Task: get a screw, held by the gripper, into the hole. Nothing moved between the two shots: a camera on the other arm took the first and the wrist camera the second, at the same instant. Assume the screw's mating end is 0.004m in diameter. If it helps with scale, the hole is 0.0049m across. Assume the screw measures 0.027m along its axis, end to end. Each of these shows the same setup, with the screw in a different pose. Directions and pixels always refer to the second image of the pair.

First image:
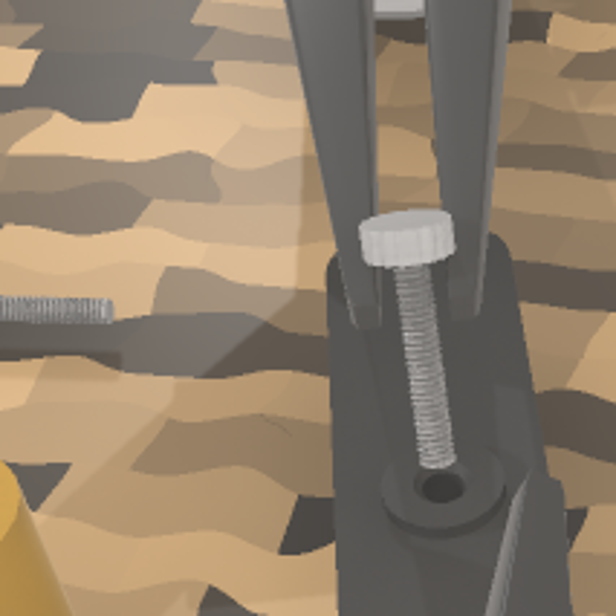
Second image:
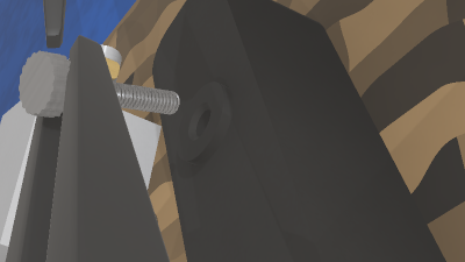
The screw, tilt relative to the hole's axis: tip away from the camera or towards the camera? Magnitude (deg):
Away, 20°
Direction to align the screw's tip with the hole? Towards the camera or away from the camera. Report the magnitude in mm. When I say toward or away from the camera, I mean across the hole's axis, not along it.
Towards, 2 mm
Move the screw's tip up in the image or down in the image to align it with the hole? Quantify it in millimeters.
Down, 1 mm

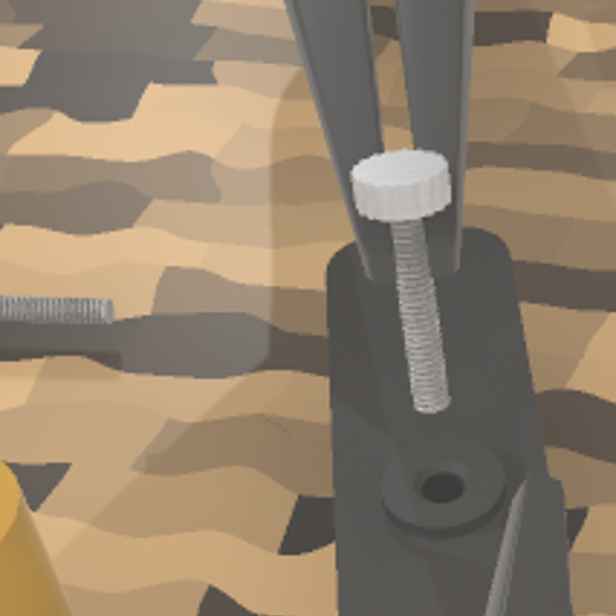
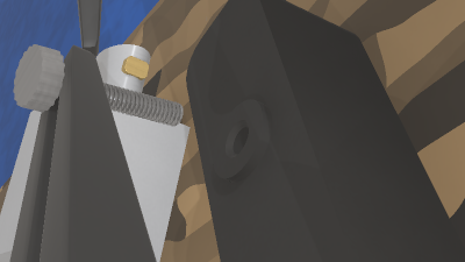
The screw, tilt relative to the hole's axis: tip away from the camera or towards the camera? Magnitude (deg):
Away, 11°
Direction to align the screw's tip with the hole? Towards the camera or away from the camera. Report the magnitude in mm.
0 mm
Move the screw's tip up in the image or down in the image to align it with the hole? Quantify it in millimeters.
0 mm
